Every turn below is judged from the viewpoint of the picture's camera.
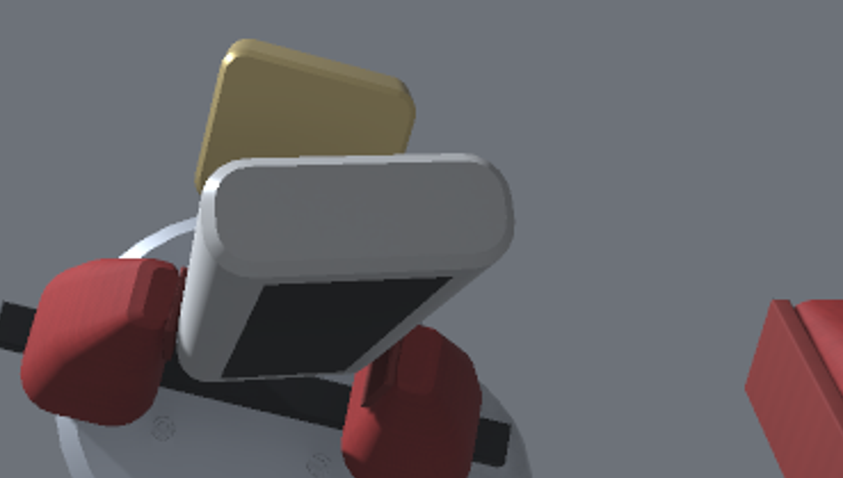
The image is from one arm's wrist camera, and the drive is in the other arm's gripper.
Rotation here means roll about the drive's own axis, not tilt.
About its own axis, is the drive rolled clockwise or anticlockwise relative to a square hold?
Anticlockwise
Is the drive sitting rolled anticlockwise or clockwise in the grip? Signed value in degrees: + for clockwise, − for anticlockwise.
-17.1
